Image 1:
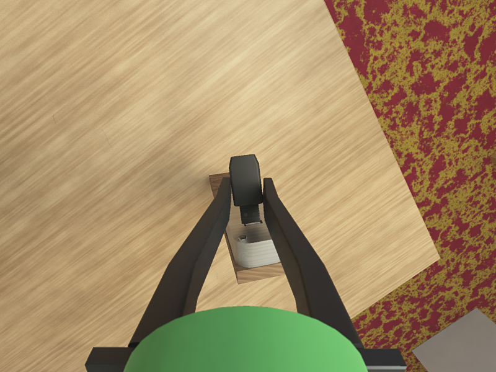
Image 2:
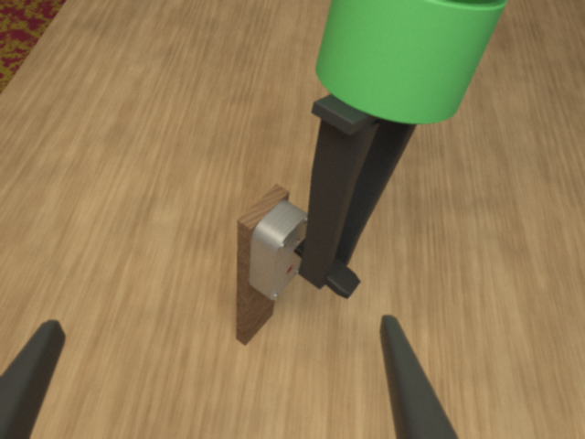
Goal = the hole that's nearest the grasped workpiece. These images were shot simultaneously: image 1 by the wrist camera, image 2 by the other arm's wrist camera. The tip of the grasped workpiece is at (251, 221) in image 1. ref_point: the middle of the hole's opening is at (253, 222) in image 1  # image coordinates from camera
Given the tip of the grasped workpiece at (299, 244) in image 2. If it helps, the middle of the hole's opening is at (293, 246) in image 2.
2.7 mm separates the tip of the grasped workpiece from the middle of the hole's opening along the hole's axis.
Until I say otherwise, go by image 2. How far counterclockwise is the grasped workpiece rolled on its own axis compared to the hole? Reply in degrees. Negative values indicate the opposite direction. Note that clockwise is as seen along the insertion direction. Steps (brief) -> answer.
Across its tip, its midline runs from (294, 249) to (304, 239)
Matched to the hole, that would run from (293, 250) to (304, 237)
So it's rolled about 13° clockwise
Final answer: -13
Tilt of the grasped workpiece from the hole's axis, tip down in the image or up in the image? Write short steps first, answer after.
Tip at (299, 244)
30 mm back along its center line: (337, 276)
If it were straight, that would be at (340, 271)
The difference has a component of 5.8 px down in the image
At about 1.7 px/mm, that's 5.8 / 1.7 = 3.4 mm
Its tail end leans asin(3.4 / 30) = 7° that way, so its tip points up in the image
Final answer: up
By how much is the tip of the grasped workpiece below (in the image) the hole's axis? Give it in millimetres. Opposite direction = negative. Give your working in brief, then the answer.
Tip at (299, 244), hole at (293, 246)
Gap along the axis ≈ 2.7 mm
Pushed straight in, it lands at (295, 241)
Its miss has a component of 4.7 px up in the image
Scale that way ≈ 1.66 px/mm
Offset = 4.7 / 1.66 = 2.8 mm
Final answer: -2.8
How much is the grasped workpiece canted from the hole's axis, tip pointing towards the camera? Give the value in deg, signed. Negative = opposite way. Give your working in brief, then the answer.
If it were straight, the grasped workpiece would be seen about 75° from end-on
It's seen about 86° from end-on
Its tail end leans 86 - 75 = 11° away from the camera, so its tip points towards the camera
Final answer: 11
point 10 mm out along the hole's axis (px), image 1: (252, 209)
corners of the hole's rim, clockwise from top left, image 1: (243, 222), (261, 219), (263, 223), (244, 226)
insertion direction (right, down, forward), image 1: [0.06, 0.91, 0.42]
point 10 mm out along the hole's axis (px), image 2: (306, 254)
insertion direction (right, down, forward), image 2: [-0.80, -0.52, 0.30]
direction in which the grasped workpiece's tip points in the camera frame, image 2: [-0.76, -0.64, 0.10]
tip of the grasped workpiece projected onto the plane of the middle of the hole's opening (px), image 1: (251, 225)
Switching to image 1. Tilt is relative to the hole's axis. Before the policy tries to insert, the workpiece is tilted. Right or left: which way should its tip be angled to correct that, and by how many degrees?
Left, 3 degrees
